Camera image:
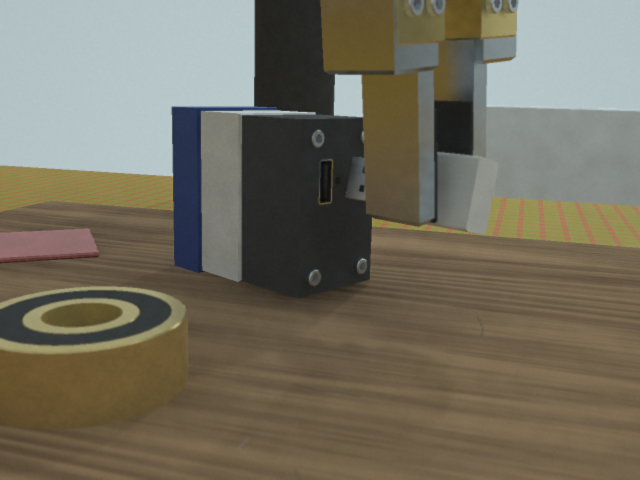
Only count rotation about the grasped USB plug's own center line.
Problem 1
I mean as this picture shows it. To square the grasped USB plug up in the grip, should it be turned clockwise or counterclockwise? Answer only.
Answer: Counterclockwise
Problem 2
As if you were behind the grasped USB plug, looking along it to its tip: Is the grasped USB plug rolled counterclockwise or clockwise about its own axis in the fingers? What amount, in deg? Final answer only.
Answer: Clockwise, 19.0°
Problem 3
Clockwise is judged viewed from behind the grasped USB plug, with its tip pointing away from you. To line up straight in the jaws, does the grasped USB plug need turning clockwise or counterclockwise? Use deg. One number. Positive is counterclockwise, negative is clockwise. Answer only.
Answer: 19.0
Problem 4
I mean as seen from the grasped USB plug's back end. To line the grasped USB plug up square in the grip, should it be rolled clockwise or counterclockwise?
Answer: Counterclockwise
